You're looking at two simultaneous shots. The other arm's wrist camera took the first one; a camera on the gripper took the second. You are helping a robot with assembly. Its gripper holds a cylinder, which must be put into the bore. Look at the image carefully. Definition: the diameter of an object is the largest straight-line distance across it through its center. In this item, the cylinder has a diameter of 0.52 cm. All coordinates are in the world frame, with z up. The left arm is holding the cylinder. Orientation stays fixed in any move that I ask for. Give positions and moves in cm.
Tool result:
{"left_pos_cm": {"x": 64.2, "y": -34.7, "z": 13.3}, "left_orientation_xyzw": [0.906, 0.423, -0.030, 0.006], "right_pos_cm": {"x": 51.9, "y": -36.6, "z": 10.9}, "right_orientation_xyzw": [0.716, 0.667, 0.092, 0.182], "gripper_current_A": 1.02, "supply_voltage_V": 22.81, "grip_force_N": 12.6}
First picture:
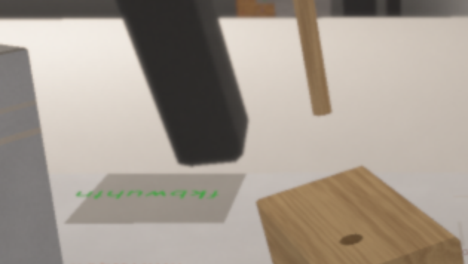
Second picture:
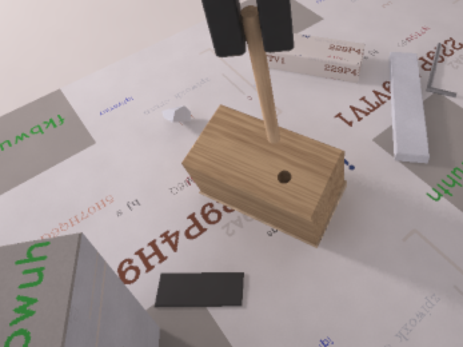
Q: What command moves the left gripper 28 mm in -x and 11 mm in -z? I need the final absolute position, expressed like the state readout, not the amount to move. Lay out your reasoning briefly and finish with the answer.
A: Now at {"x": 64.2, "y": -34.7, "z": 13.3}
Move by {"x": -2.8, "y": 0.0, "z": -1.1}
x: 64.2 - 2.8 = 61.4
y: -34.7 + 0.0 = -34.7
z: 13.3 - 1.1 = 12.2
Answer: {"x": 61.4, "y": -34.7, "z": 12.2}
